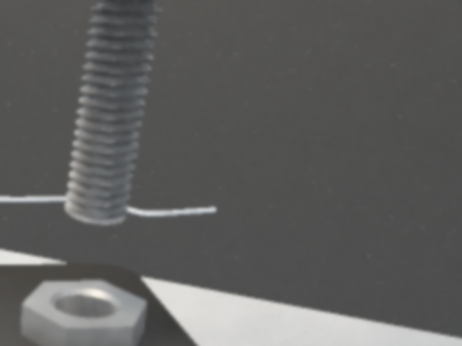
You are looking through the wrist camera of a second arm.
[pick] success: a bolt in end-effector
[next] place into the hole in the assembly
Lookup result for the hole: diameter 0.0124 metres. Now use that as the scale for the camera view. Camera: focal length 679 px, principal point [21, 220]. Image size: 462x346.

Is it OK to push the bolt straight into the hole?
No. Swing the bolt's back end 3 deg left and 4 deg farther from the camera, pivoting on its leading end. Shift the bolt 1.1 mm farther from the camera. Then push it straight in.
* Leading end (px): [95, 213]
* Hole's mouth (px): [85, 302]
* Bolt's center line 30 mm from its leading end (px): [119, 51]
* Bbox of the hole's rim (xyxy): [54, 290, 116, 316]
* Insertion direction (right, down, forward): [-0.05, 0.95, 0.29]
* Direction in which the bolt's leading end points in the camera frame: [-0.10, 0.92, 0.37]
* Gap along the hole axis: 18.9 mm
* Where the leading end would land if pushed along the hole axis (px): [87, 305]
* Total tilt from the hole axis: 5 deg
